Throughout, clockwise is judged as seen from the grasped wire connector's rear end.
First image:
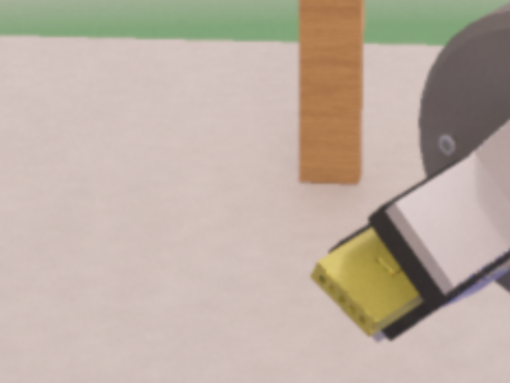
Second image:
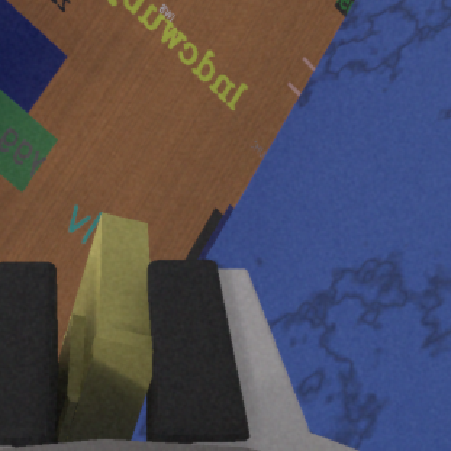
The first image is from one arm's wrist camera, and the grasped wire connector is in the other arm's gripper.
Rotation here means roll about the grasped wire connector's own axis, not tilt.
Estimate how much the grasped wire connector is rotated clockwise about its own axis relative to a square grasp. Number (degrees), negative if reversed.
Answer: +15
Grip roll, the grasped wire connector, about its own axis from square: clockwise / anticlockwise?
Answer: Clockwise
